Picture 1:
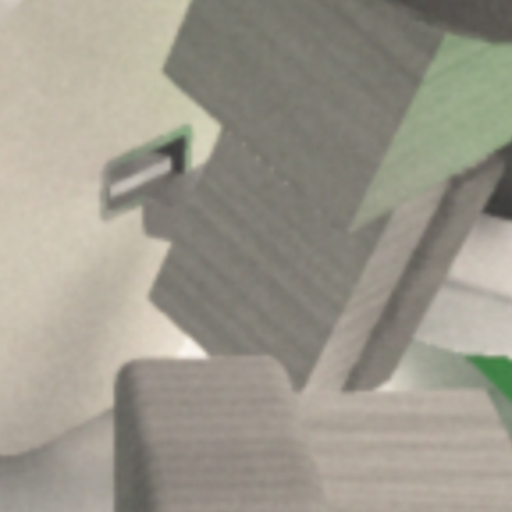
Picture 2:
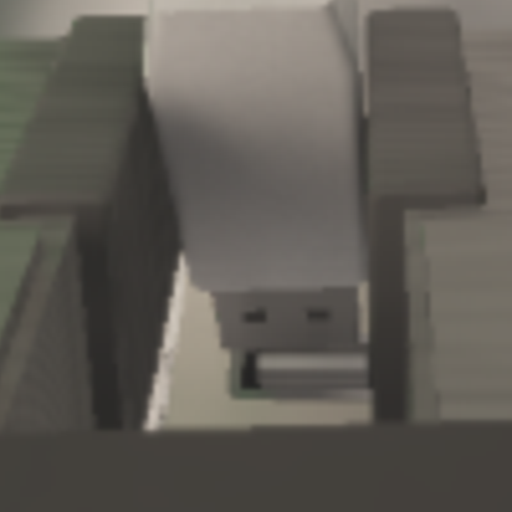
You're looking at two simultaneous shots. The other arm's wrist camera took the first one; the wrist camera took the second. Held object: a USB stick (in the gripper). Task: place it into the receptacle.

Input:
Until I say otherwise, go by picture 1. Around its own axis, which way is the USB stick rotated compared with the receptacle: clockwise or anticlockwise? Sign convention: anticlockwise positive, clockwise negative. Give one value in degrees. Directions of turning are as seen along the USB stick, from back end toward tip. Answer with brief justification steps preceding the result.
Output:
Across its tip, its midline runs from (177,174) to (180,214)
Matched to the receptacle, that would run from (178,174) to (179,215)
So it's rolled about 2° anticlockwise
Answer: 2

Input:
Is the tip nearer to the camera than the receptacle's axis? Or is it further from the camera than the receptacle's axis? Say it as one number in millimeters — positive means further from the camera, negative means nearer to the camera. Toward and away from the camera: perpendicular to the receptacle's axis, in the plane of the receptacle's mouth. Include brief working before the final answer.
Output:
Picture 1: tip at (178,194), receptacle at (146,172)
Picture 2: tip at (291,326), receptacle at (311,366)
Let g be the gap along the axis, d the offset away from picture 1's camera, and s the offset downward in picture 1
s ≈ 0.9 mm
In picture 1 it looks 3.9 mm out along the axis: 0.82 g + 0.57 d = 3.9
In picture 2 it looks -1.4 mm across the axis (right is positive): -0.77 d + 0.64 s = -1.4
Solving: g = 3.0 mm, d = 2.6 mm
Answer: 2.6

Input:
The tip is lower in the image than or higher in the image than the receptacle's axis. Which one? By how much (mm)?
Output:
Lower, 0.9 mm

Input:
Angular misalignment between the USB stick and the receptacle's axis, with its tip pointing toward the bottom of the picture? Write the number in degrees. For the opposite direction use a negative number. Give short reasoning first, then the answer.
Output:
Tip at (178,194)
30 mm back along its center line: (418,266)
If it were straight, that would be at (417,292)
The difference has a component of 24.4 px toward the top of the picture
At about 10.42 px/mm, that's 24.4 / 10.42 = 2.3 mm
Its back end leans asin(2.3 / 30) = 4° that way, so its tip points toward the bottom of the picture
Answer: 4

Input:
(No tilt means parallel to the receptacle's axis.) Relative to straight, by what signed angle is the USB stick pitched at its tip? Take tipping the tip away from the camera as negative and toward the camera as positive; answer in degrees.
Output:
-3°

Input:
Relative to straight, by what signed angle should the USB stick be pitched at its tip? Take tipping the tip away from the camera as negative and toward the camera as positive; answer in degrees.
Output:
+3°

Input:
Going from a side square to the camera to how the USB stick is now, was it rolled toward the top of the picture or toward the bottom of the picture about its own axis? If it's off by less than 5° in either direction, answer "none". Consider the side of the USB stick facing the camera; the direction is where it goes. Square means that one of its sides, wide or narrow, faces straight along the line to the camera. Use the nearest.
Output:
Down
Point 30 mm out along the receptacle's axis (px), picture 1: (384,268)
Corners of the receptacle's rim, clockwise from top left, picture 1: (108,170), (186,133), (183,175), (106,212)
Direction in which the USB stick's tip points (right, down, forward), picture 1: [-0.73, -0.26, 0.63]
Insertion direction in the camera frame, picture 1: [-0.73, -0.34, 0.59]
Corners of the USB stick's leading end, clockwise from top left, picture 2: (223,306), (359,301), (360,347), (221,352)
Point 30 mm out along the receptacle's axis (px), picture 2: (288,136)
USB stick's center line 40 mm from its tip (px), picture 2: (251,29)
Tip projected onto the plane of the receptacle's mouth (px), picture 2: (293,346)
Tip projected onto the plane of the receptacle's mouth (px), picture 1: (156,185)

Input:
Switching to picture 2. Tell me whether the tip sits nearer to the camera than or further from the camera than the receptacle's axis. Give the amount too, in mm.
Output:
Further, 2.3 mm

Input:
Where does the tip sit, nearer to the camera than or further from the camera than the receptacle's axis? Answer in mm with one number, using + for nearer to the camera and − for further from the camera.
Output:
-2.3
